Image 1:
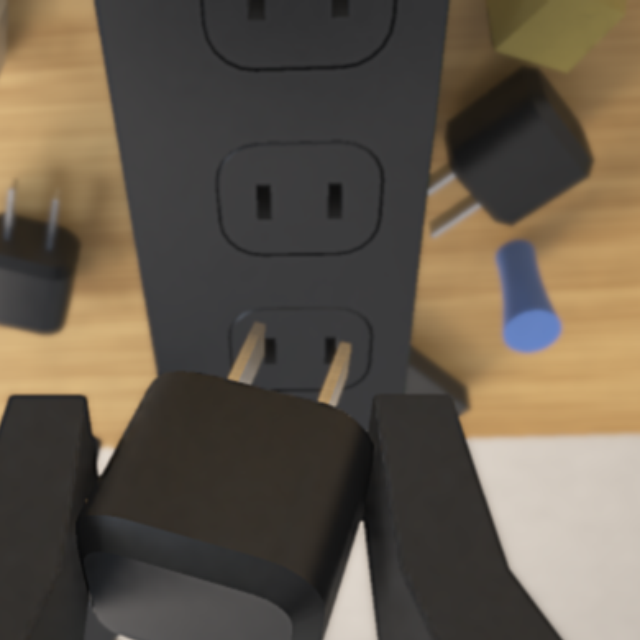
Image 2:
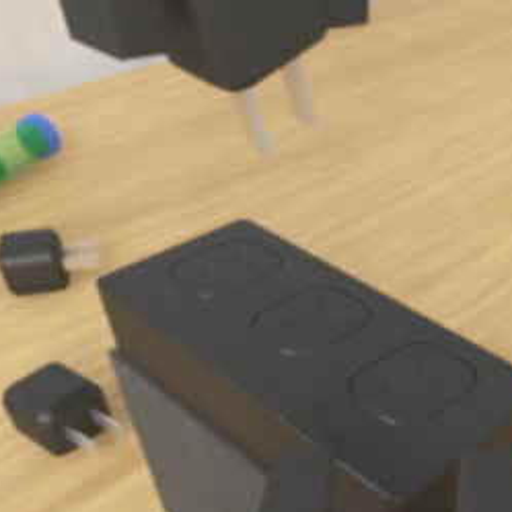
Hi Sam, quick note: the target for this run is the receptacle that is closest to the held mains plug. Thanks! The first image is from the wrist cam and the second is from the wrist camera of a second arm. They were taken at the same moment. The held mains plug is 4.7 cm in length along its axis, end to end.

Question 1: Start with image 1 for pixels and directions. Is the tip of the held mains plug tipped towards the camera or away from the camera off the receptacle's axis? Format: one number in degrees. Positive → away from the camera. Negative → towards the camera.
-1
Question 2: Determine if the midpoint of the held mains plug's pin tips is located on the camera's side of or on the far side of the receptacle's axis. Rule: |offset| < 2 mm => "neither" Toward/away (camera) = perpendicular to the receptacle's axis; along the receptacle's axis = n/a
camera's side
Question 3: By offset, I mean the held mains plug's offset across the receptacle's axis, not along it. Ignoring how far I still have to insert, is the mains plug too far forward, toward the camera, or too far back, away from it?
It's too far forward.
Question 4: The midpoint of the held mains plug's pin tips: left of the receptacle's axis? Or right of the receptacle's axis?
right
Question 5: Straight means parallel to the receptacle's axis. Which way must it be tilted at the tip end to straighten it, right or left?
left
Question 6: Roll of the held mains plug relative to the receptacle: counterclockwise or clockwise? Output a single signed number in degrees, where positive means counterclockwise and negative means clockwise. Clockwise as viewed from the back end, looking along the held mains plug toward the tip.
-3
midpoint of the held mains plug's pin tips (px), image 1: (302, 347)
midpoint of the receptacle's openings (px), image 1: (299, 201)
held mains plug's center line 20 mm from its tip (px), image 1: (259, 448)
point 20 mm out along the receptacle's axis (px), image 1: (298, 272)
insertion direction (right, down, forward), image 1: [0.06, -0.76, 0.64]
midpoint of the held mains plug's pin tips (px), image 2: (284, 136)
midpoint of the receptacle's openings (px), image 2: (311, 318)
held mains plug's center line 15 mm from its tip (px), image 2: (261, 66)
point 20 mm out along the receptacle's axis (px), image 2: (306, 247)
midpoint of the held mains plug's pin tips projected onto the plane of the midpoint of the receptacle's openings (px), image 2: (300, 309)
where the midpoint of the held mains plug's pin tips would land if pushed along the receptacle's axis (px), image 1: (303, 175)
